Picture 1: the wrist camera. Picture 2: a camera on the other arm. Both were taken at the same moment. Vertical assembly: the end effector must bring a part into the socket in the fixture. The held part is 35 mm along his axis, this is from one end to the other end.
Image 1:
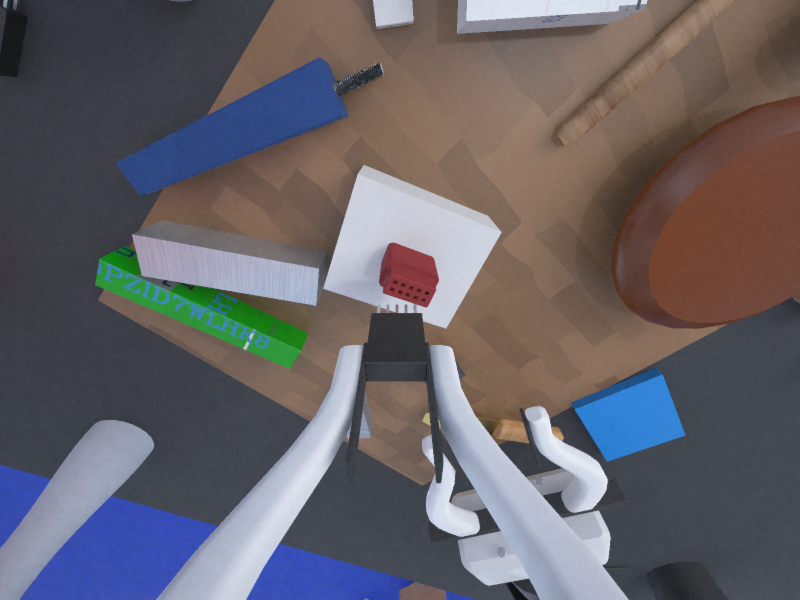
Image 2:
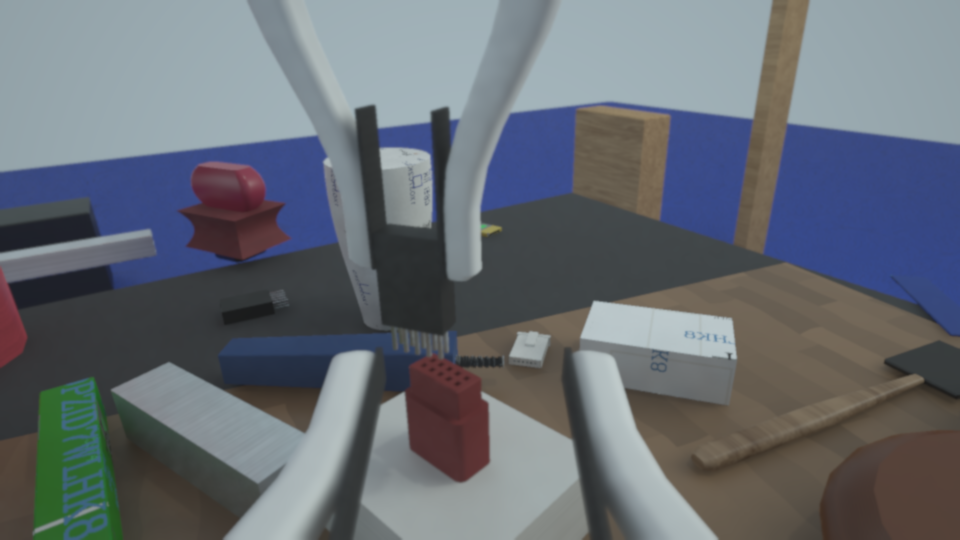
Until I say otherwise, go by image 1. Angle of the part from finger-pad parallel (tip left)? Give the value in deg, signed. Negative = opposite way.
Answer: 0

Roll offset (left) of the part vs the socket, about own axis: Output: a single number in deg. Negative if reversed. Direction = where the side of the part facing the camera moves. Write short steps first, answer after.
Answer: Across its tip, its midline runs from (378, 309) to (416, 309)
Matched to the socket, that would run from (379, 303) to (414, 315)
So it's rolled about 21° left
So: +21

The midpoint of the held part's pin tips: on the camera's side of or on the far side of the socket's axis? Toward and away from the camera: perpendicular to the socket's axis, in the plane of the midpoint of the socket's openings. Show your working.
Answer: Image 1: tip at (397, 309), socket at (409, 291)
Image 2: tip at (420, 350), socket at (444, 371)
Let g be the gap along the axis, d the offset away from image 1's camera, and s the offset to the right in image 1
s ≈ -5.1 mm
In image 1 it looks 6.8 mm out along the axis: 0.49 g + 0.87 d + 0.03 s = 6.8
In image 2 it looks 6.1 mm out along the axis: 0.84 g - 0.49 d - 0.24 s = 6.1
Solving: g = 7.9 mm, d = 3.6 mm
So: far side

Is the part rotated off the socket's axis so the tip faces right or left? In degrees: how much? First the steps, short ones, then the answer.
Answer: Tip at (397, 309)
30 mm back along its center line: (396, 361)
If it were straight, that would be at (396, 361)
The difference has a component of 0.0 px right
At about 3.19 px/mm, that's 0.0 / 3.19 = 0.0 mm
Its tail end leans asin(0.0 / 30) = 0° that way
So: 0°
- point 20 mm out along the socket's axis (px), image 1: (410, 319)
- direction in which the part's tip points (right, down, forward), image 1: [0.00, -0.52, 0.86]
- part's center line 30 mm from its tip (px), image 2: (413, 249)
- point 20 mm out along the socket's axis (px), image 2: (440, 308)
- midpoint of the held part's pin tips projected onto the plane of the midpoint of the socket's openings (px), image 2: (422, 374)
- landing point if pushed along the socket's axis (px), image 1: (397, 299)
